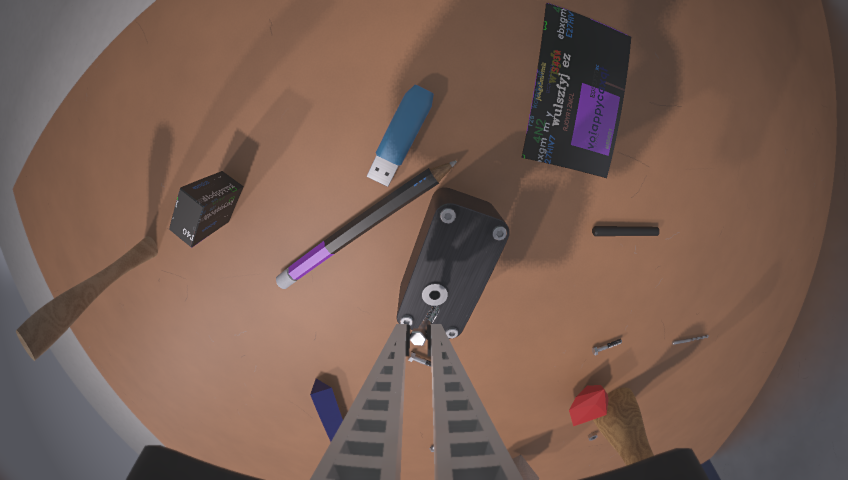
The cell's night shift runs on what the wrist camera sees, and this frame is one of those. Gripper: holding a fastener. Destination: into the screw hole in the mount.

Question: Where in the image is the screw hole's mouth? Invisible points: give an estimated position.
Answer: [434, 295]

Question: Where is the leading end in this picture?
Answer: [435, 308]

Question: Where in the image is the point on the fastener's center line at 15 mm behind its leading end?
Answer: [425, 325]

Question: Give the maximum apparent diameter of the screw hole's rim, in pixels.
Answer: 12

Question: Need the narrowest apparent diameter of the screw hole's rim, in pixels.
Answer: 10

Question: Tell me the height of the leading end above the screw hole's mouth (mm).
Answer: 10.2

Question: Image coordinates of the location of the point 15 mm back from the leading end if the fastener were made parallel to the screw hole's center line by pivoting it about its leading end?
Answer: [437, 330]

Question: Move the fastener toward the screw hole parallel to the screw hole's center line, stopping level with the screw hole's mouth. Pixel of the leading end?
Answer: [434, 296]

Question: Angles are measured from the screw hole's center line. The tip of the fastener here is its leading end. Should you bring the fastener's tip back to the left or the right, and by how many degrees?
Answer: The left, 17.9°

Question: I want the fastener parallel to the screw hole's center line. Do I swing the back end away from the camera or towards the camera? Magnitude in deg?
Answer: 7.7 deg away

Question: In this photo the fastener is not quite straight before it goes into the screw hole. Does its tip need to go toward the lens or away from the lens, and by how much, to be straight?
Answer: Toward the lens, 7.7°

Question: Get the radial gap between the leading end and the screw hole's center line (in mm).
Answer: 0.8
